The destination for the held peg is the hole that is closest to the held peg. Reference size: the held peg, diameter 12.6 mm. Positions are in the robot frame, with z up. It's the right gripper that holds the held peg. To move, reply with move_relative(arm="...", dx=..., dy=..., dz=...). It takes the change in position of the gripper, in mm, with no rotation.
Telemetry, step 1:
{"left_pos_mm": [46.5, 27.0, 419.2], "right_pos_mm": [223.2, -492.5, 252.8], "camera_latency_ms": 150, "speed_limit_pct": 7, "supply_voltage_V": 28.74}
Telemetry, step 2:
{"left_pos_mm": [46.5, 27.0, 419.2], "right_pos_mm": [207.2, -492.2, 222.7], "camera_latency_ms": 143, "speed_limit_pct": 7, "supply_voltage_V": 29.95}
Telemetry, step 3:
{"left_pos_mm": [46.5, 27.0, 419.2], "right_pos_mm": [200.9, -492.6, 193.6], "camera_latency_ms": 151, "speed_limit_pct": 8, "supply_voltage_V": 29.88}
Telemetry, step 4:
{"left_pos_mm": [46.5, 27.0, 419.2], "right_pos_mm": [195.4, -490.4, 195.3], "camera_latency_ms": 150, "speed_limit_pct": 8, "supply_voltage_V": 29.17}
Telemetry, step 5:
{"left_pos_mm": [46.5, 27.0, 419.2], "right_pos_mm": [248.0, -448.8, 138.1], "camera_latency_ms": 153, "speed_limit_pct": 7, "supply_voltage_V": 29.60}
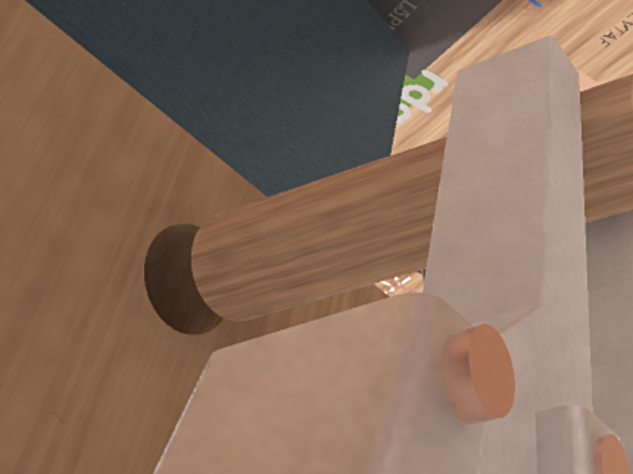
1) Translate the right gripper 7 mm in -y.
move_relative(arm="right", dx=0.0, dy=-7.0, dz=0.0)
